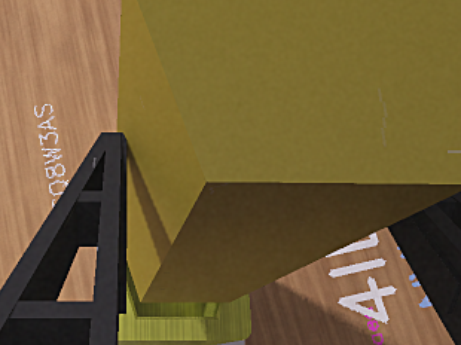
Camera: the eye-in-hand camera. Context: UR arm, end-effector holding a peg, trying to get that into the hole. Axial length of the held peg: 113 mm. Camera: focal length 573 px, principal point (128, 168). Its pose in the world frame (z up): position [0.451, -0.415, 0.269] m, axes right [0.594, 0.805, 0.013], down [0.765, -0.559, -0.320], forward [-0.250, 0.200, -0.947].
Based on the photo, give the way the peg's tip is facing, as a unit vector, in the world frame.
[-0.01, -0.02, -1.00]
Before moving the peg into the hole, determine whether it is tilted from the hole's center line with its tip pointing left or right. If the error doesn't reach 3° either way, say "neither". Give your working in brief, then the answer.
Tip at (182, 242)
50 mm back along its center line: (213, 193)
If it were straight, that would be at (208, 193)
The difference has a component of 5.0 px right
At about 4.9 px/mm, that's 5.0 / 4.9 = 1.0 mm
Its top leans asin(1.0 / 50) = 1° that way, so its tip points left
Final answer: neither
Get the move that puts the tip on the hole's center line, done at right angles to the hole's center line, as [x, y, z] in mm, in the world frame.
[1.5, -1.0, 0.0]
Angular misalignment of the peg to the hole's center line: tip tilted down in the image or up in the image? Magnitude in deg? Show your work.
Tip at (182, 242)
50 mm back along its center line: (213, 193)
If it were straight, that would be at (208, 193)
The difference has a component of 0.2 px down in the image
At about 4.73 px/mm, that's 0.2 / 4.73 = 0.0 mm
Its top leans asin(0.0 / 50) = 0° that way
Final answer: 0°
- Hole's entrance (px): (175, 262)
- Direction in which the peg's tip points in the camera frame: [-0.03, 0.32, 0.95]
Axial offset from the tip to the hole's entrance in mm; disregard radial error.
Unclear from nearly end-on: roughly 15 to 35 mm. A side view would help.
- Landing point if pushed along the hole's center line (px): (175, 256)
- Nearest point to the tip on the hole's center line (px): (183, 248)
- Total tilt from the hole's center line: 1°
